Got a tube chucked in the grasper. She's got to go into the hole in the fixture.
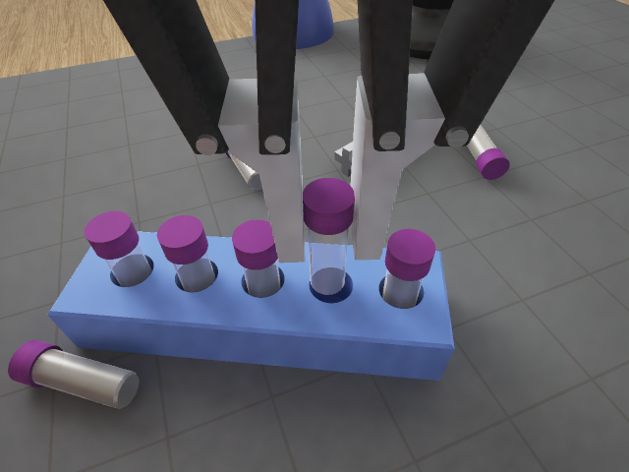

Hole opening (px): (331, 284)
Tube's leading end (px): (327, 281)
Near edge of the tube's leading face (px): (327, 294)
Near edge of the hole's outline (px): (330, 303)
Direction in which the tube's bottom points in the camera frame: [0.02, 0.66, 0.75]
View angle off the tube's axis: 35°
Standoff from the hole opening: 2.0 mm
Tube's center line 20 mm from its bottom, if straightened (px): (327, 246)
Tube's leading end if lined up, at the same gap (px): (331, 281)
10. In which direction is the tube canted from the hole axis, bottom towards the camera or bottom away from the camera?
Away
